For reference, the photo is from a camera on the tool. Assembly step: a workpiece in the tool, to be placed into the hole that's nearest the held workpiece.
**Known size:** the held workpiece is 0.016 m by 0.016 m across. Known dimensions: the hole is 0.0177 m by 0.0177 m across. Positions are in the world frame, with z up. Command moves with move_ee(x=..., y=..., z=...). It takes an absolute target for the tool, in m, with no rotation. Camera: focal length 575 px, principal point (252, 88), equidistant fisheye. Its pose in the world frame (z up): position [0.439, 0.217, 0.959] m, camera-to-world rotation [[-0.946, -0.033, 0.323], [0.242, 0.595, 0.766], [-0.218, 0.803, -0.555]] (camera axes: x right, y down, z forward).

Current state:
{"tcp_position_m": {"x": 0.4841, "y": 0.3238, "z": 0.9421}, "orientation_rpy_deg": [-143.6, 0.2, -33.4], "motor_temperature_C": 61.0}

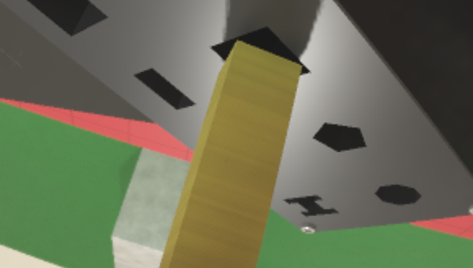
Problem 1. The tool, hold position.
move_ee(x=0.4841, y=0.3238, z=0.9421)
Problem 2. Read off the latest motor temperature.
61.0 C
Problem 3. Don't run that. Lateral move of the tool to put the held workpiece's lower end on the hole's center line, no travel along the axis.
move_ee(x=0.4840, y=0.3228, z=0.9421)
